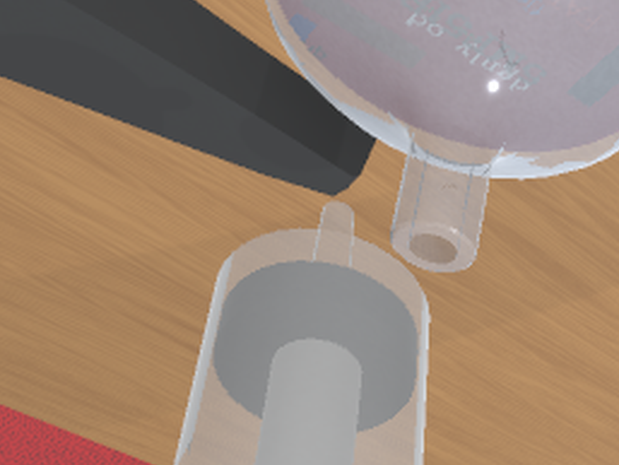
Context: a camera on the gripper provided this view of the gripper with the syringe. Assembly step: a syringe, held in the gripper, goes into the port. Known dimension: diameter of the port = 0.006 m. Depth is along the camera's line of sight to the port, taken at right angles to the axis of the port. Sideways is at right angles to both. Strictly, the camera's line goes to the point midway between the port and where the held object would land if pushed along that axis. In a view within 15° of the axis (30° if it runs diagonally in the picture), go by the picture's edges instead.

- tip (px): (338, 213)
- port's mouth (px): (432, 249)
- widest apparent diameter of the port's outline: 51 px
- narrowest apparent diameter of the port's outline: 27 px
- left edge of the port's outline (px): (408, 242)
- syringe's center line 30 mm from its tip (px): (316, 380)
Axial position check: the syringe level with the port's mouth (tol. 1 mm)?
yes
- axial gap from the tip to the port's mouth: 0.7 mm
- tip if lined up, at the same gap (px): (432, 253)
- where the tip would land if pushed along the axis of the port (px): (339, 209)
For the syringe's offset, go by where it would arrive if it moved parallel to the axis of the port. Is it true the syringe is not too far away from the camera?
Yes
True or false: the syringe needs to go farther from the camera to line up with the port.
True
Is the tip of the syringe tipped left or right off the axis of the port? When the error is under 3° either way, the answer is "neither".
left
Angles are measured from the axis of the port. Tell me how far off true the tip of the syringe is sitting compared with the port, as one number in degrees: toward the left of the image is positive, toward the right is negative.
4°
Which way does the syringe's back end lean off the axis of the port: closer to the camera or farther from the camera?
closer
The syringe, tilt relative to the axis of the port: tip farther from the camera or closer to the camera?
farther
